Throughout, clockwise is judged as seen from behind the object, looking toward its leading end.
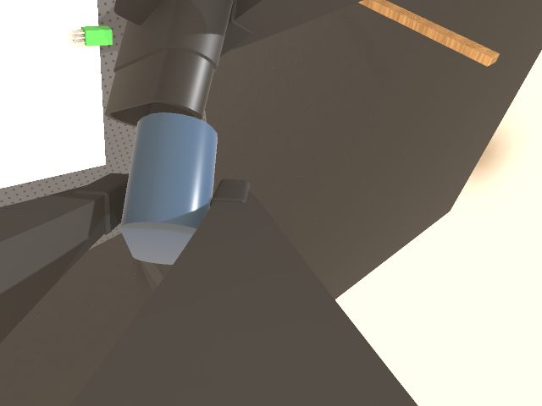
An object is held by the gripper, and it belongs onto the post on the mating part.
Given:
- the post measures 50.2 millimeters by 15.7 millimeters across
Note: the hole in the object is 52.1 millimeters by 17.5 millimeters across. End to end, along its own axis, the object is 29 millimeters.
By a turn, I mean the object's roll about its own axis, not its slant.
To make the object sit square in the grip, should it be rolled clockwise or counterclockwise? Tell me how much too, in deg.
counterclockwise, 11 degrees
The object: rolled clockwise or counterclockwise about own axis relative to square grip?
clockwise
